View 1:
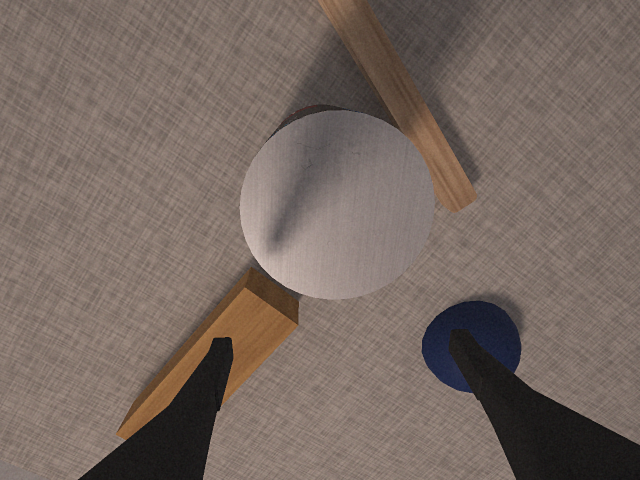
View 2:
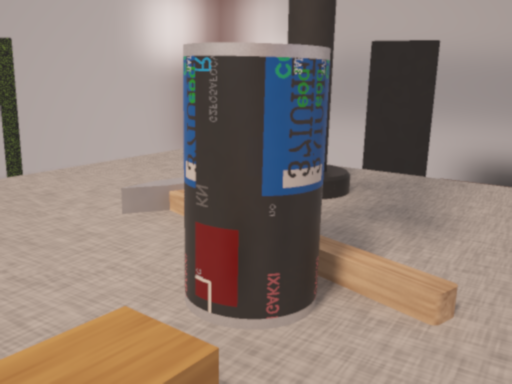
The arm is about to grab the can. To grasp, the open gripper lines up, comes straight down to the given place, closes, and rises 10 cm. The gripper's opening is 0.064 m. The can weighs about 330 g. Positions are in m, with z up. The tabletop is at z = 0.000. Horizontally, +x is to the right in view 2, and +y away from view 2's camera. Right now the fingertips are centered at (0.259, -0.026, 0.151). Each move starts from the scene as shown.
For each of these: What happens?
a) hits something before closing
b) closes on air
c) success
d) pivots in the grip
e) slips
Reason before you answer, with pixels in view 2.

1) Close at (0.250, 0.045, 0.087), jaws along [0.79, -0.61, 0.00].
Open fingertips: (199, 113) and (290, 122)
Their height above the table: 0.087 m
Way in: a finger hits the can at (290, 50).
Answer: a

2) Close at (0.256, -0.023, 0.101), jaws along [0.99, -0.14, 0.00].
Open fingertips: (173, 96) and (329, 101)
Their height above the table: 0.101 m
Way in: clear.
The fingers overlap it by 0.021 m from their tips.
They meet a corner or a slope.
That's too steep for friction to hold.
Answer: e
